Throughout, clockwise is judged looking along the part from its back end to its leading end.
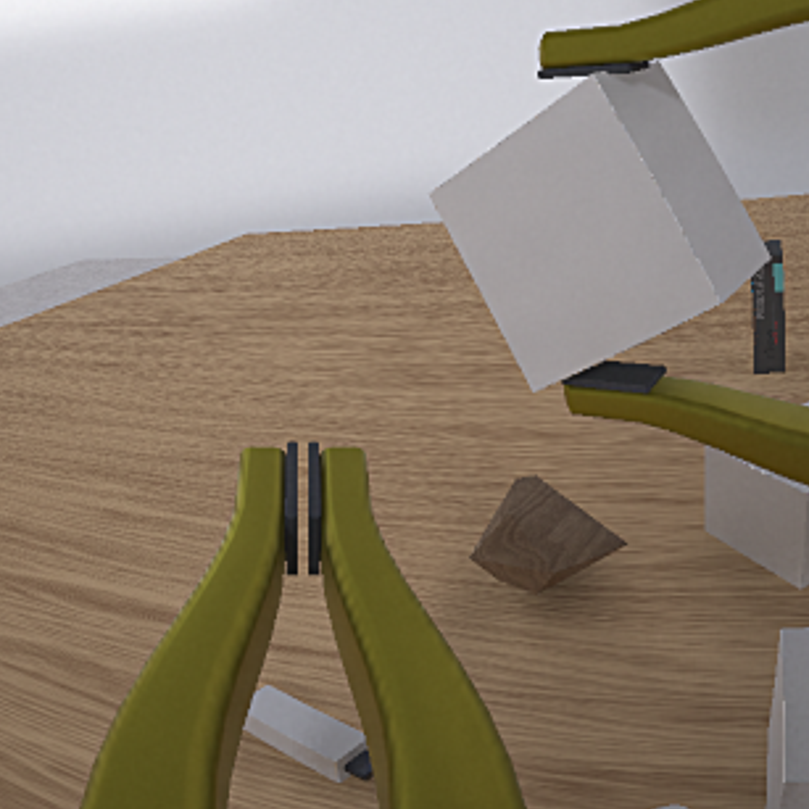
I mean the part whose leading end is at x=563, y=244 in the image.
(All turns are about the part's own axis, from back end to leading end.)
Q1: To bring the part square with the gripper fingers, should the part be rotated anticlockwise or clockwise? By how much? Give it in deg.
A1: 29° anticlockwise
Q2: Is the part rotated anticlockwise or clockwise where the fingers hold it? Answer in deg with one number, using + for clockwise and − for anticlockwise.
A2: +29
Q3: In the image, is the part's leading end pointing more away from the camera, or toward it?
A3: Toward
